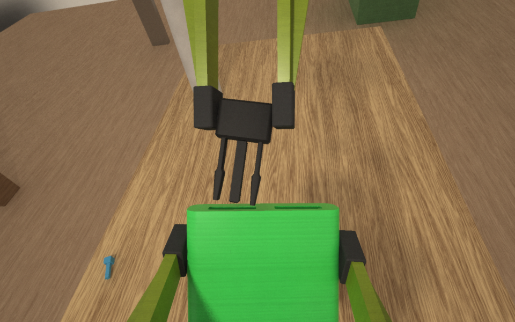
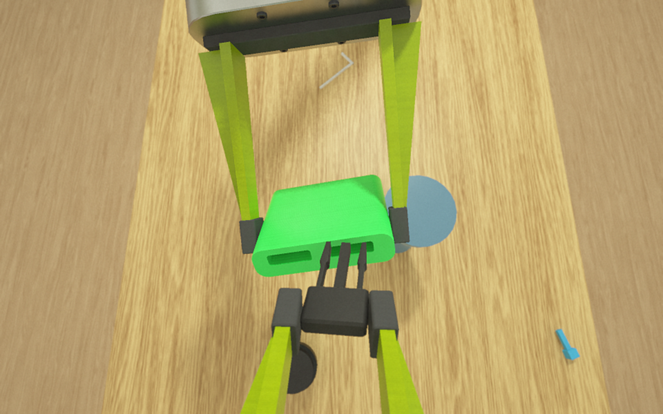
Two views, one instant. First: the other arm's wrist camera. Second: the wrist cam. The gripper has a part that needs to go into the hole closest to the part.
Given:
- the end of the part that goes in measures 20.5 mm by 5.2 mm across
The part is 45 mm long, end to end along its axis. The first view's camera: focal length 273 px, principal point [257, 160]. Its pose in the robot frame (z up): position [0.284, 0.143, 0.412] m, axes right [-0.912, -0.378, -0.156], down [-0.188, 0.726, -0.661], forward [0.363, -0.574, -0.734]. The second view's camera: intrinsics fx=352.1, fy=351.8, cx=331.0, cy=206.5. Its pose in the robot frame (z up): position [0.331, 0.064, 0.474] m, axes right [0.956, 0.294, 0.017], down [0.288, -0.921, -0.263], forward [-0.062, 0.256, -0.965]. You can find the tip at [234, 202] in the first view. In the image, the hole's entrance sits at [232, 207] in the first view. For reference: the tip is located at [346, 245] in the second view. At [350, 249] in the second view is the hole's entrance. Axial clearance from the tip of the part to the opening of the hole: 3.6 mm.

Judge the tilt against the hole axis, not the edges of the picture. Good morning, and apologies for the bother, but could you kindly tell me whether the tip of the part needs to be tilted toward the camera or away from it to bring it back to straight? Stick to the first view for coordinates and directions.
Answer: Away
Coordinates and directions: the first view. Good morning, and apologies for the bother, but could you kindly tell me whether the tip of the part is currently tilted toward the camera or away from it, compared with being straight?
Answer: Toward
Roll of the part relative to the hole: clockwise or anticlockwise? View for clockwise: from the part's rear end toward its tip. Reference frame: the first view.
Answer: Clockwise
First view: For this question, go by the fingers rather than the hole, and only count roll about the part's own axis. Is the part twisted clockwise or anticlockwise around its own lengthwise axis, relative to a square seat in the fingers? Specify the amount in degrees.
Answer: Anticlockwise, 5°
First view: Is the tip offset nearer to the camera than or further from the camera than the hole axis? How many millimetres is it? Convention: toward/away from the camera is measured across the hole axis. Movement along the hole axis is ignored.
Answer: Nearer, 5.4 mm
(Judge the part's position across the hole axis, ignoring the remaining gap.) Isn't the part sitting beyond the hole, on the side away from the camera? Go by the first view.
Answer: No
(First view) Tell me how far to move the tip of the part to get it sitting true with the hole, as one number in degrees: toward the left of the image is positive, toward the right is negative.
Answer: -8°
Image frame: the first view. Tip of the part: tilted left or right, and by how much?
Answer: Left by 8°
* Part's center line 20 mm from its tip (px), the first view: [240, 157]
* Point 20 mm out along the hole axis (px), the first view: [232, 164]
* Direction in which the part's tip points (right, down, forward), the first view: [-0.13, 0.99, -0.03]
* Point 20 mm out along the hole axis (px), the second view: [351, 278]
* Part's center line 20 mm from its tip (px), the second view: [340, 278]
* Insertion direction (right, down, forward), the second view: [0.02, -0.52, 0.85]
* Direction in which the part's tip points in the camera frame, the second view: [0.15, -0.59, 0.79]
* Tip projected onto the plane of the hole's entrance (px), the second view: [346, 241]
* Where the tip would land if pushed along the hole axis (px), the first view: [234, 210]
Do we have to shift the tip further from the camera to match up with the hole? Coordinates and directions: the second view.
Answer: Yes
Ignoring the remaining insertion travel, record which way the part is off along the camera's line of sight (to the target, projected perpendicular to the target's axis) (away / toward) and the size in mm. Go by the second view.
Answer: Toward, 5.1 mm
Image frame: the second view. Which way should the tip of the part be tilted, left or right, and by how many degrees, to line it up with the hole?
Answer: Left, 7 degrees
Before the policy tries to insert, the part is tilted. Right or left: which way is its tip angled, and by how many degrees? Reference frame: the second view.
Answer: Right, 7 degrees
